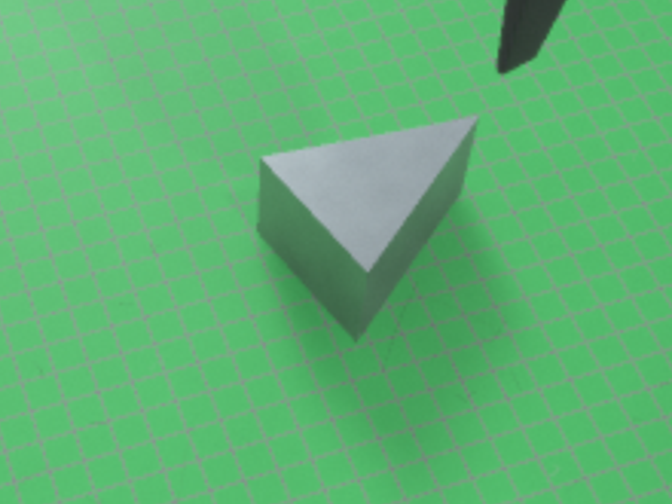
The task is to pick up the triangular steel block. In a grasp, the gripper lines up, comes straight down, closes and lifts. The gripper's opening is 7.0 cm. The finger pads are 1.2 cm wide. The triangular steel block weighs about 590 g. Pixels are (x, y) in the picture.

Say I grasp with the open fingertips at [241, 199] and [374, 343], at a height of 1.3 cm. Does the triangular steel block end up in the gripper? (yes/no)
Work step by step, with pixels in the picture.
Way in: clear.
The fingers overlap it by 2.7 cm from their tips.
Width at the pads: 5.4 cm
Once gripped, the pads press on it head-on.
Weight: about 590 g
Center of mass: [364, 218], 2.2 cm horizontally from the middle of where it's gripped
The pads can hold that.
Answer: yes
